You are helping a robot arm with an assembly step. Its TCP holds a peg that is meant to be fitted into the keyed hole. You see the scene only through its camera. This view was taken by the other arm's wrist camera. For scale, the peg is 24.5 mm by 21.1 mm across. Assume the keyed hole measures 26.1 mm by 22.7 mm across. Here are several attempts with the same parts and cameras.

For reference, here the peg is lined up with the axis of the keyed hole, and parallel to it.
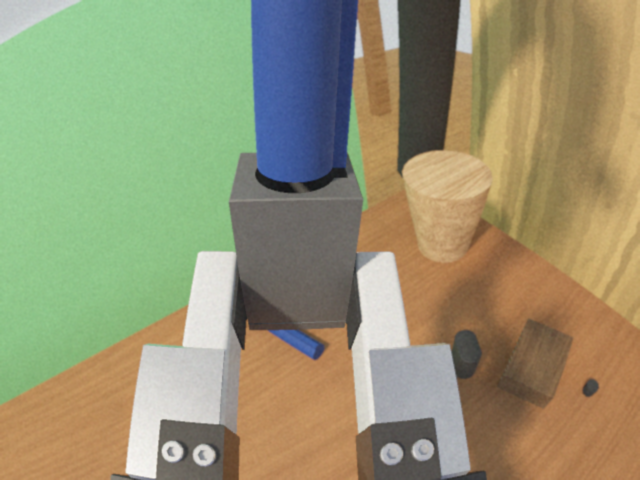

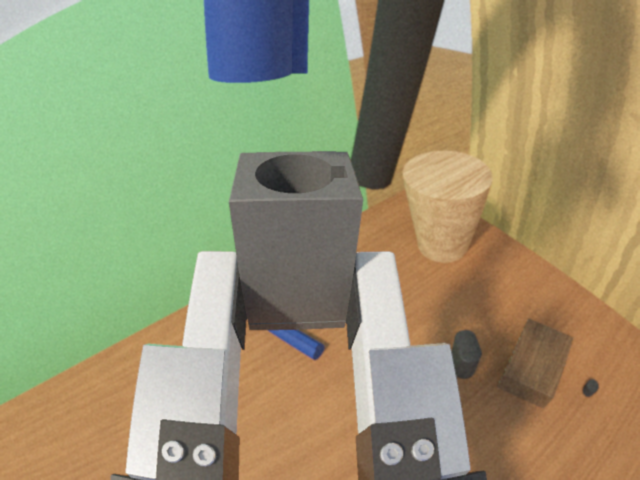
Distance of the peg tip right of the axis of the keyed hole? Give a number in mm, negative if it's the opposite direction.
-11
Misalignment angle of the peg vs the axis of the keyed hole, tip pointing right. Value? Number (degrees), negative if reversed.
0

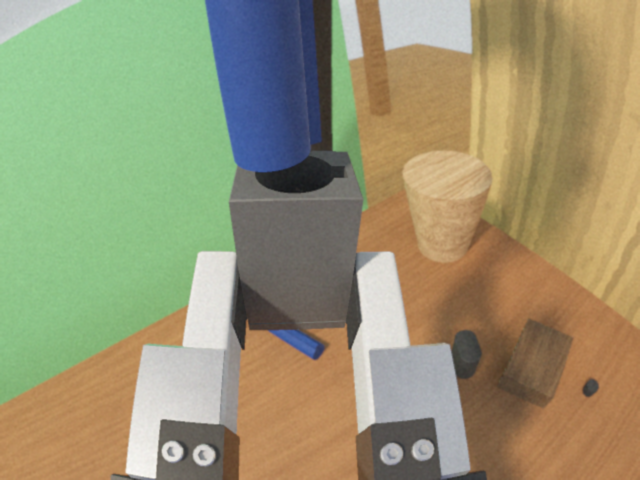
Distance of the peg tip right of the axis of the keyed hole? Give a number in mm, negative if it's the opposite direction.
-6
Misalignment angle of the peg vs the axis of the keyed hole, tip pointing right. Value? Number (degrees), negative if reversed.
5

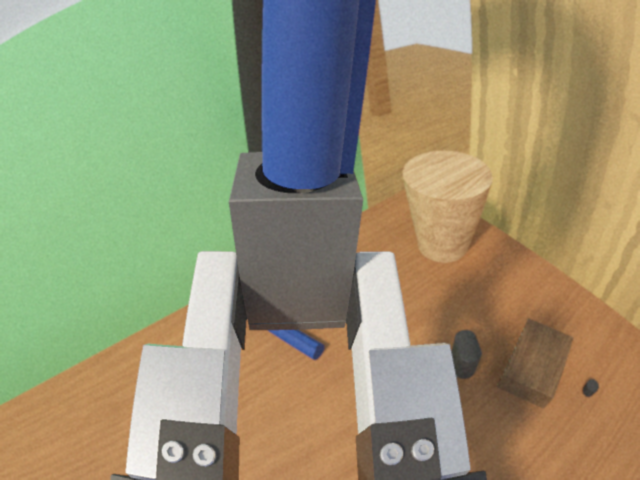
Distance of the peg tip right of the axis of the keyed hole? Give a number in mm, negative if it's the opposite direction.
2
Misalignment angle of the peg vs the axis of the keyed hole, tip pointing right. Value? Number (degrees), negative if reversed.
-2

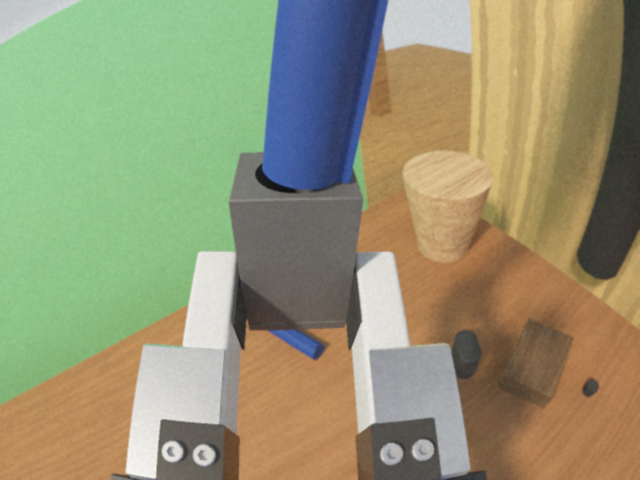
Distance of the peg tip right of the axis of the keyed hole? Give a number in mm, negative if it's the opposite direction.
2
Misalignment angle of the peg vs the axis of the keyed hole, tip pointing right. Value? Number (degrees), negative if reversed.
-6

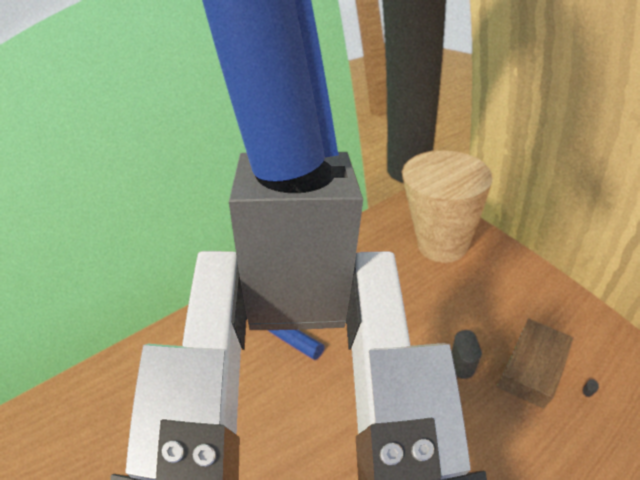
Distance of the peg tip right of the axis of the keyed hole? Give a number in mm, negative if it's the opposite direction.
-2
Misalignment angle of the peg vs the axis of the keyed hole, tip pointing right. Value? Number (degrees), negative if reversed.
12

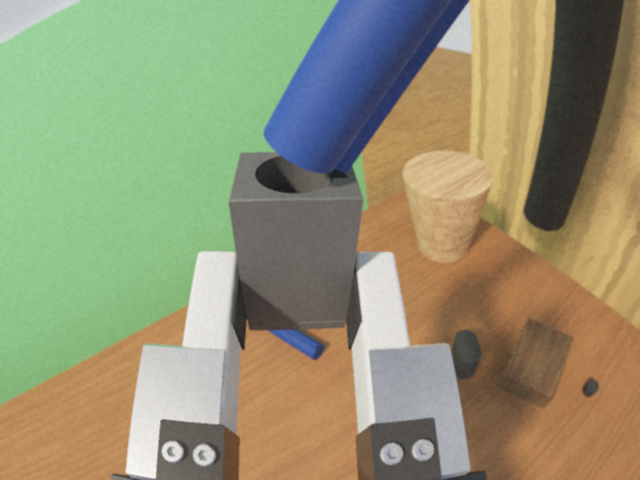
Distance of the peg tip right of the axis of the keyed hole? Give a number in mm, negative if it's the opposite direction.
1
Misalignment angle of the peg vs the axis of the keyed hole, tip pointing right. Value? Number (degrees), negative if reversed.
-28

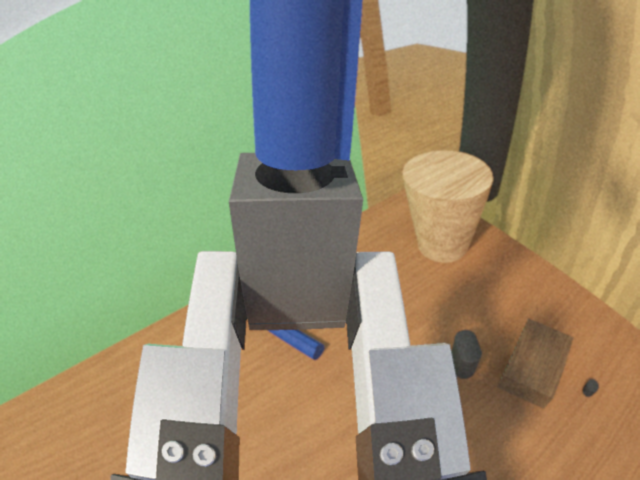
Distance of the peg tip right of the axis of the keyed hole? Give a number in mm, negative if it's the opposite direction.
0
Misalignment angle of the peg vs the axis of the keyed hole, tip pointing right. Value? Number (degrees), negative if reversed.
0
